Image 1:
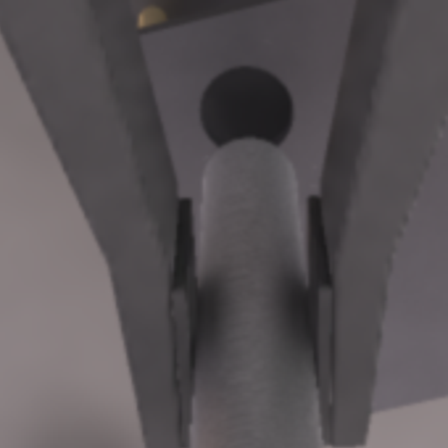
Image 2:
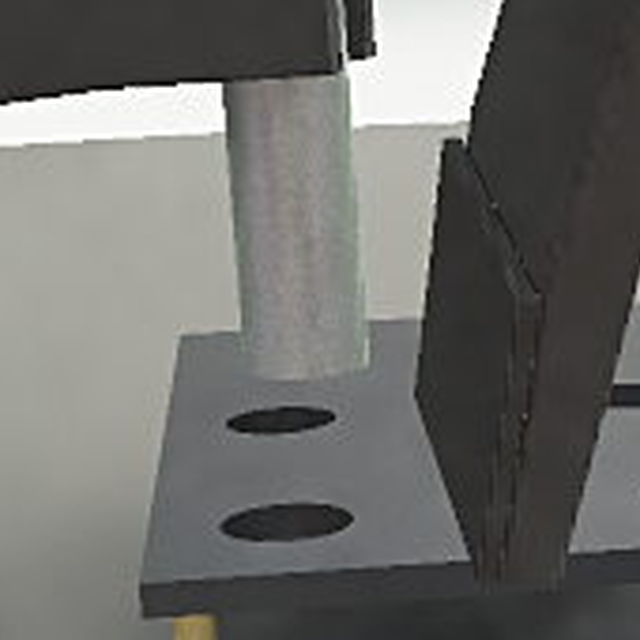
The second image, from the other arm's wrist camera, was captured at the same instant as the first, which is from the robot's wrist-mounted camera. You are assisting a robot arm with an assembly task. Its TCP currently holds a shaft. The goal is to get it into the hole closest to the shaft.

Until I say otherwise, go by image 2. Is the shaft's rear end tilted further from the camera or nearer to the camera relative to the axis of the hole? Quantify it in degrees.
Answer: 0.0°
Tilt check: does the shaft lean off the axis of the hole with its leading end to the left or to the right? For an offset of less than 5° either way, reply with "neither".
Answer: neither
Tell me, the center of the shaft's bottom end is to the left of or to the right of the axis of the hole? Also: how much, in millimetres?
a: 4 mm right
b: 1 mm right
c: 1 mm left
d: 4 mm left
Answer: a
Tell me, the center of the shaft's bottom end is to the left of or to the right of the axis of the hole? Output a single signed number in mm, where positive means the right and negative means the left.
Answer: 4
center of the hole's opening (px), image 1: x=247, y=112
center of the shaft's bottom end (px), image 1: x=249, y=182
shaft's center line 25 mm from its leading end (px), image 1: x=251, y=258
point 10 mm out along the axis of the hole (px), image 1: x=247, y=136
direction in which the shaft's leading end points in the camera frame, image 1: [-0.07, -0.61, 0.79]
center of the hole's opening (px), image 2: x=286, y=522
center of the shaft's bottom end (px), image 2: x=307, y=365
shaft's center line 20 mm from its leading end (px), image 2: x=294, y=198
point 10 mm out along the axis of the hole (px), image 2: x=281, y=442
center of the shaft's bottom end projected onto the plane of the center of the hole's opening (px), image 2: x=318, y=521
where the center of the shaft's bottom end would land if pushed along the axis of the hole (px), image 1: x=248, y=134
